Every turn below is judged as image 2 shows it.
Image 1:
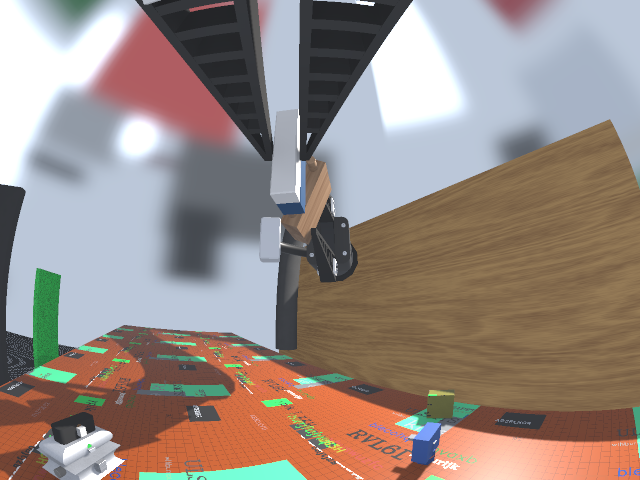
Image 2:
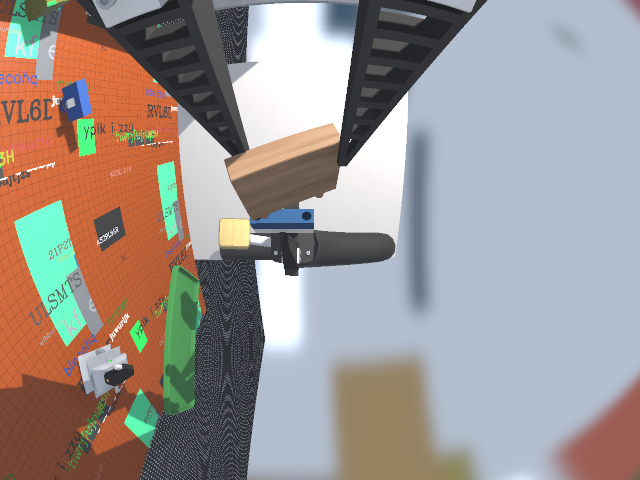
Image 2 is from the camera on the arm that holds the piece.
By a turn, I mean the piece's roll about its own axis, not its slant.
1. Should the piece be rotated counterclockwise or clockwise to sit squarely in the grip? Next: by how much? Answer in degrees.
clockwise, 23°
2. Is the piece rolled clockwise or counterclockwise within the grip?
counterclockwise
